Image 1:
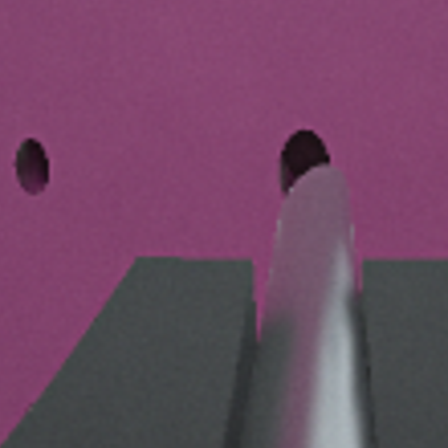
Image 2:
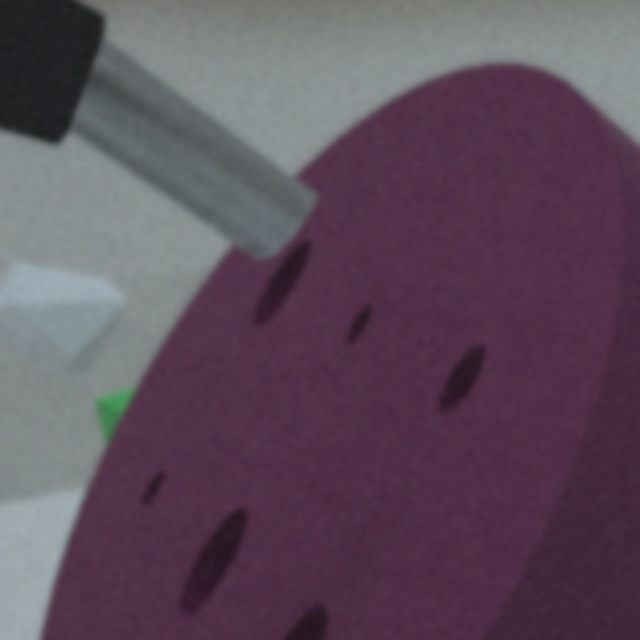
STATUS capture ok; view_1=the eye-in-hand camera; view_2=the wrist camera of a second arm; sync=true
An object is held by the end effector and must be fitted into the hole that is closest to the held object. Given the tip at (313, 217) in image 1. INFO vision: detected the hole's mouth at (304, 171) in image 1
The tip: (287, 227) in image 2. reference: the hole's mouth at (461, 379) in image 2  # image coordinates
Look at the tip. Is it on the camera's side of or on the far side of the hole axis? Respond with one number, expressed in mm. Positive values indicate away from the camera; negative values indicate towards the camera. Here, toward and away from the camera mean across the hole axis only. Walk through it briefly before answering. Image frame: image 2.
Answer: Image 2: tip at (287, 227), hole at (461, 379)
Image 1: tip at (313, 217), hole at (304, 171)
Let g be the gap along the axis, d the offset away from image 2's camera, and s the offset downward in image 2
s ≈ -4.2 mm
In image 2 it looks 24.3 mm out along the axis: 0.86 g + 0.52 d + 0.01 s = 24.3
In image 1 it looks 0.9 mm across the axis (right is positive): -1.0 d - 0.01 s = 0.9
Solving: g = 28.8 mm, d = -0.9 mm
Answer: -0.9

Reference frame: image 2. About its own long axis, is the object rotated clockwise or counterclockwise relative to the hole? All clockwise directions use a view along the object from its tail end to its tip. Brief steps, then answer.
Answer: Across its tip, its midline runs from (258, 258) to (316, 195)
Matched to the hole, that would run from (262, 263) to (312, 191)
So it's rolled about 21° clockwise
Answer: clockwise

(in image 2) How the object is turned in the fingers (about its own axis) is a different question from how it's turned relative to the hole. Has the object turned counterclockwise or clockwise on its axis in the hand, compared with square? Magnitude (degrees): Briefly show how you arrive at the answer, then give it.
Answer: Across its tip, its midline runs from (258, 258) to (316, 195)
Square in the fingers, that would run from (262, 263) to (312, 191)
So it's rolled about 21° clockwise
Answer: clockwise, 21°

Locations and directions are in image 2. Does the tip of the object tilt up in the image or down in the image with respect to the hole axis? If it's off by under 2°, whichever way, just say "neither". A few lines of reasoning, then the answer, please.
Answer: Tip at (287, 227)
20 mm back along its center line: (122, 111)
If it were straight, that would be at (117, 119)
The difference has a component of 9.5 px up in the image
At about 10.28 px/mm, that's 9.5 / 10.28 = 0.9 mm
Its tail end leans asin(0.9 / 20) = 3° that way, so its tip points down in the image
Answer: down

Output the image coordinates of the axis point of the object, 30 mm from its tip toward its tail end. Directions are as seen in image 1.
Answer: (306, 358)

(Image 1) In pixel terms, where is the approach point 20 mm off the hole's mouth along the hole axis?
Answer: (302, 228)

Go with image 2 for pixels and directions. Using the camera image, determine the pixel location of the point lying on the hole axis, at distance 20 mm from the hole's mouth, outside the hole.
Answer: (330, 299)

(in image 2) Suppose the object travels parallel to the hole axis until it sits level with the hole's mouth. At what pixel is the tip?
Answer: (483, 352)

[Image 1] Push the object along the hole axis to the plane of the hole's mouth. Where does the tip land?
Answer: (313, 136)
